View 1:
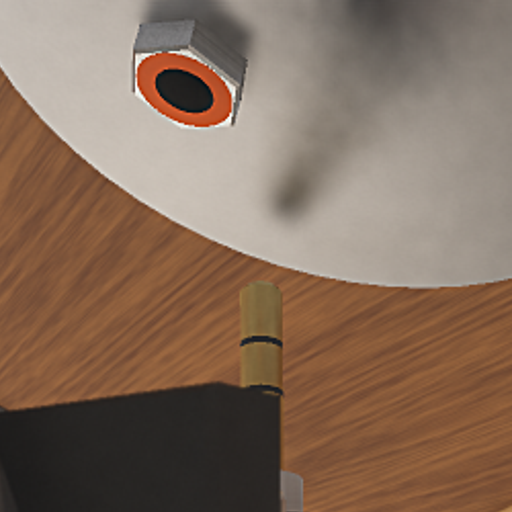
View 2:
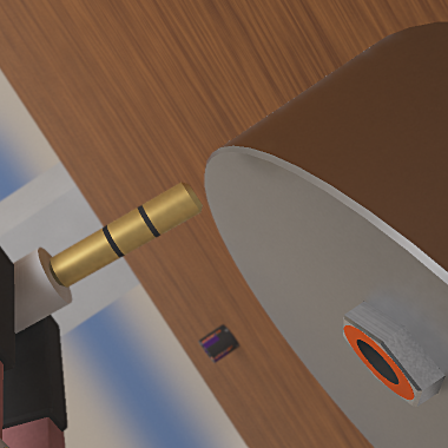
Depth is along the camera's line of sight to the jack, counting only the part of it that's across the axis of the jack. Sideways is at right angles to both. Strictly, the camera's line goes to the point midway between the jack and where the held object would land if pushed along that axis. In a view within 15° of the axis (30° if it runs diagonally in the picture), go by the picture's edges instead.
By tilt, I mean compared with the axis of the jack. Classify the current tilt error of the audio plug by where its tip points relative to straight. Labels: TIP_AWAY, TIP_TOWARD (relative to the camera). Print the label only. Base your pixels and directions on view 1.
TIP_TOWARD

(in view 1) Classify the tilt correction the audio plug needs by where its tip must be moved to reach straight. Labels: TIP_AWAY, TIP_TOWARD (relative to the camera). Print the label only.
TIP_AWAY

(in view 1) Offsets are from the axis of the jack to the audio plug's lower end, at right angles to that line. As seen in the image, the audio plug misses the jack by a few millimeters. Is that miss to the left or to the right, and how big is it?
To the right, 16.1 mm

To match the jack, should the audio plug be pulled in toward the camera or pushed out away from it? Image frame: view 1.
Pulled in

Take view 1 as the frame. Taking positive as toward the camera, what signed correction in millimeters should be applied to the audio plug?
+32.4 mm

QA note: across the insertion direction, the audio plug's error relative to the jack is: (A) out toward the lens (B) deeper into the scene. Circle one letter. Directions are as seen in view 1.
B

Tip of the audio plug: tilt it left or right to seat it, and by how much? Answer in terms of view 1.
Right by 13°
